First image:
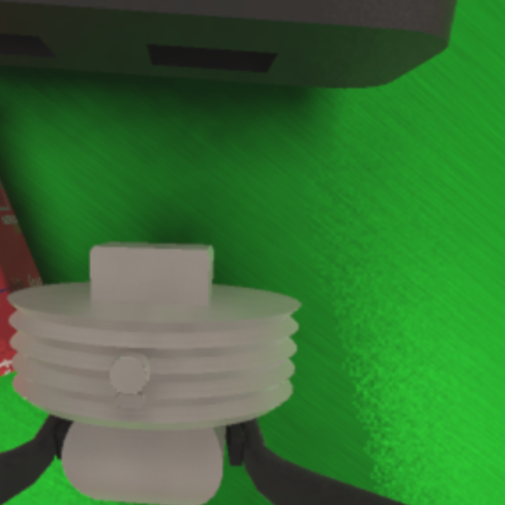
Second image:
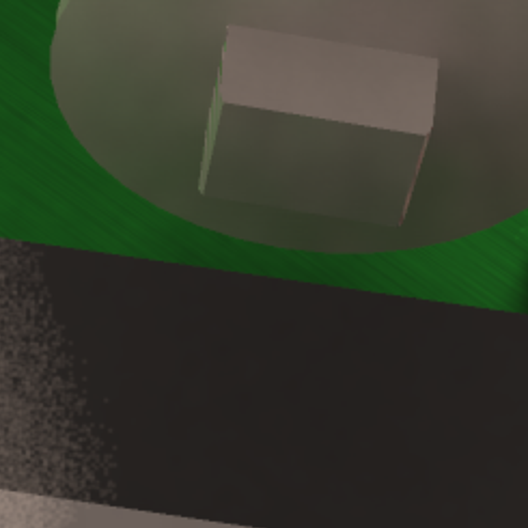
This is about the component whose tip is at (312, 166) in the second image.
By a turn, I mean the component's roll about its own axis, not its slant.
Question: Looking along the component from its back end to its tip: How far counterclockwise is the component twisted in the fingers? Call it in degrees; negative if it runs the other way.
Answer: +5
